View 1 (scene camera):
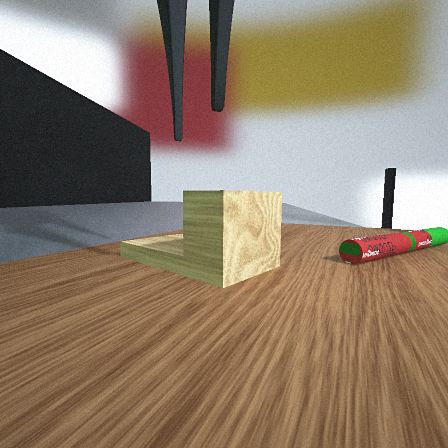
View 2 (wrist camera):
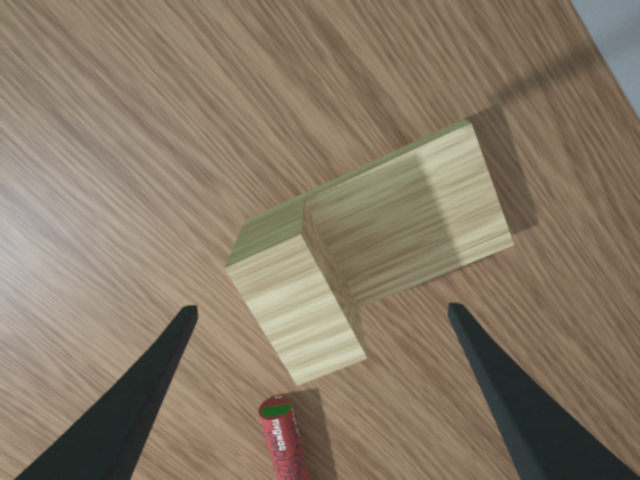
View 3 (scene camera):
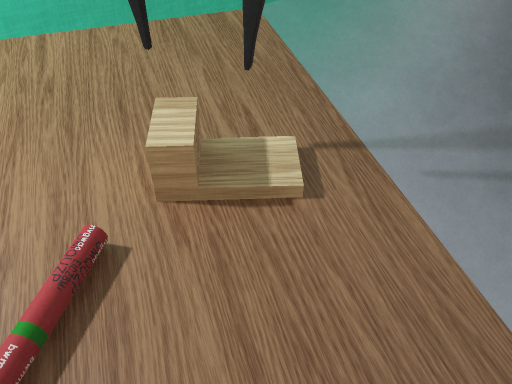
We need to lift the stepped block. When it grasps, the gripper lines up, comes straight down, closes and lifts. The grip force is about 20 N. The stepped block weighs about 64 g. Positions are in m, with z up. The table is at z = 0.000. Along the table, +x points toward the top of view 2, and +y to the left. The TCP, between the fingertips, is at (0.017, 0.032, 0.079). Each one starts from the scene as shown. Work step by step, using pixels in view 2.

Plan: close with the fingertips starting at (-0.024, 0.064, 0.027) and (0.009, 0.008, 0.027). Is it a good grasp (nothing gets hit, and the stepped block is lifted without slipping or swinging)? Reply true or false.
Open fingertips: (240, 330) and (387, 254)
Their height above the table: 0.027 m
Way in: clear.
The fingers overlap it by 0.018 m from their tips.
Width at the pads: 0.027 m
Once gripped, the pads press on it head-on.
Weight: about 64 g
Center of mass: (341, 259), 0.017 m horizontally from the middle of where it's gripped
The pads can hold that.
Answer: true

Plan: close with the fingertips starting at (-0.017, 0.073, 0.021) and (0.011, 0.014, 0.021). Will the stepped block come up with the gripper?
Open fingertips: (221, 308) and (370, 244)
Their height above the table: 0.021 m
Way in: clear.
The fingers overlap it by 0.025 m from their tips.
Width at the pads: 0.027 m
Once gripped, the pads press on it head-on.
Weight: about 64 g
Center of mass: (341, 259), 0.017 m horizontally from the middle of where it's gripped
The pads can hold that.
Answer: Yes.

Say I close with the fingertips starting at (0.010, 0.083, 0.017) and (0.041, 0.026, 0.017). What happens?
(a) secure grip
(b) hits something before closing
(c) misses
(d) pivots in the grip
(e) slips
Open fingertips: (191, 242) and (340, 163)
Their height above the table: 0.017 m
Way in: clear.
Between the pads: nothing. They close 0.004 m to the side of it.
Answer: c

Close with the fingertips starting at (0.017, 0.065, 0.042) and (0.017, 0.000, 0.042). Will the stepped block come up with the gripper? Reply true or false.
Open fingertips: (224, 253) and (420, 251)
Their height above the table: 0.042 m
Way in: clear.
The fingers overlap it by 0.004 m from their tips.
They only catch its edge, so the first finger pushes it aside.
Answer: false

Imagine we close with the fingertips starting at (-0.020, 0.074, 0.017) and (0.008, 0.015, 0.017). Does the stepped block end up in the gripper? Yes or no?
Open fingertips: (220, 308) and (366, 246)
Their height above the table: 0.017 m
Way in: clear.
The fingers overlap it by 0.029 m from their tips.
Width at the pads: 0.027 m
Once gripped, the pads press on it head-on.
Weight: about 64 g
Center of mass: (341, 259), 0.017 m horizontally from the middle of where it's gripped
The pads can hold that.
Answer: Yes

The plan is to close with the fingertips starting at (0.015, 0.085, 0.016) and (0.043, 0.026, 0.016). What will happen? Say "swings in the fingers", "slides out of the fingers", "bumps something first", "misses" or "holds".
Open fingertips: (185, 229) and (339, 158)
Their height above the table: 0.016 m
Way in: clear.
Between the pads: nothing. They close 0.008 m to the side of it.
Answer: misses
